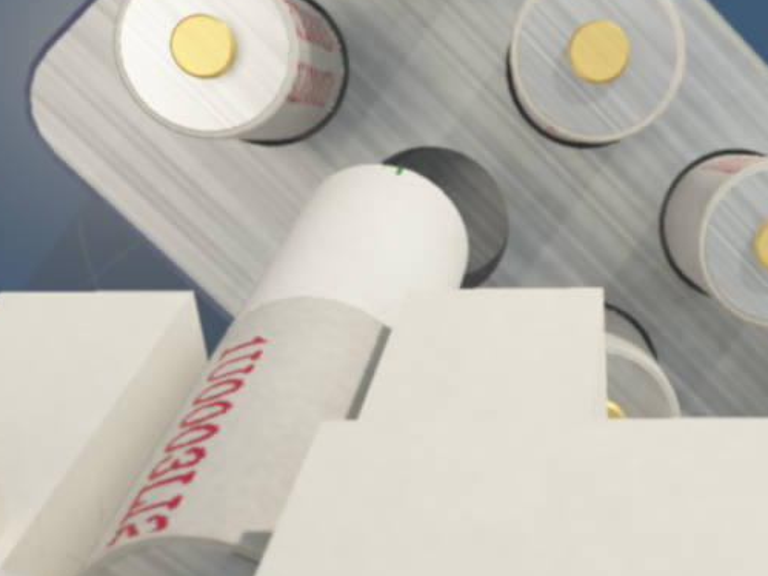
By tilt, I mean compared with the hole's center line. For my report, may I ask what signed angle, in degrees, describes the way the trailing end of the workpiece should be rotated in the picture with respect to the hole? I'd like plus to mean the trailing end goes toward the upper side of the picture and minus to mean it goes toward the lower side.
+20°
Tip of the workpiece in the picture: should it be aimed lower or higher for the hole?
lower
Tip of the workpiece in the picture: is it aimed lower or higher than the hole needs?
higher
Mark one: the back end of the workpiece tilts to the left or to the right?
left
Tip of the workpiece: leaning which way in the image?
Right
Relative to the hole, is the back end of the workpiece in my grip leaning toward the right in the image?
No
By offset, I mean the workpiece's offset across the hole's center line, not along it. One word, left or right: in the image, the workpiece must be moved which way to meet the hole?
right
